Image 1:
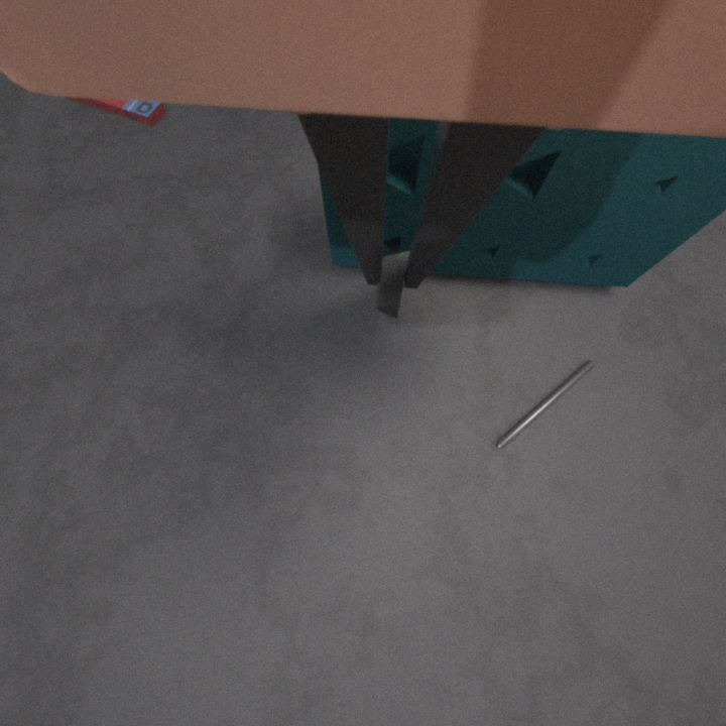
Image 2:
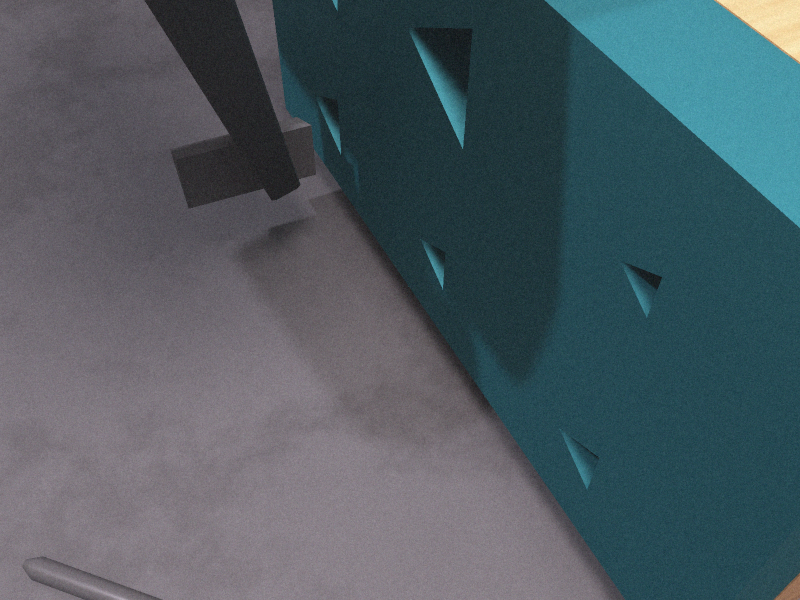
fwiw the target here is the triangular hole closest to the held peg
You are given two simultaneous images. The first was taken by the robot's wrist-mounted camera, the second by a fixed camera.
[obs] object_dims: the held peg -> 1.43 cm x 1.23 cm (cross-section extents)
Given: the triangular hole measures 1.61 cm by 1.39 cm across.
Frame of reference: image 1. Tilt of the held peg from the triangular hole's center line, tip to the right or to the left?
Right
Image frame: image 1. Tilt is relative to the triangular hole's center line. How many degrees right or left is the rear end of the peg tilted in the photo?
6° left.
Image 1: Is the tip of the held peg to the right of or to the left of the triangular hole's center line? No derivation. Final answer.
Right
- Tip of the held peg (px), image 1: (399, 259)
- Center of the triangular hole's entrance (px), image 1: (390, 245)
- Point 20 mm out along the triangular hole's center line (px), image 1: (387, 279)
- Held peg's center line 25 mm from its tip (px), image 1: (391, 302)
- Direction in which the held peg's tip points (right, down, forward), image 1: [0.19, -0.92, 0.34]
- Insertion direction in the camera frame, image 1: [0.09, -0.93, 0.34]
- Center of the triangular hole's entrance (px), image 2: (330, 117)
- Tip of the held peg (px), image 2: (308, 139)
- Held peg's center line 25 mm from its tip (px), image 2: (197, 167)
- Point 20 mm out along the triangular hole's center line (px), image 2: (249, 144)
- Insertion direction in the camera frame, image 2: [0.88, -0.36, 0.29]
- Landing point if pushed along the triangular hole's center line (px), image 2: (339, 128)
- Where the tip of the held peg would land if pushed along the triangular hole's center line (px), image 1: (400, 246)
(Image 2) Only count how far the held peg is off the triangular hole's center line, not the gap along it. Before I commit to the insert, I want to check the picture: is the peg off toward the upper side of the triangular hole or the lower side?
It's off toward the lower side in the picture.
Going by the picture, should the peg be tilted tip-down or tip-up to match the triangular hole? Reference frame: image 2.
tip-up
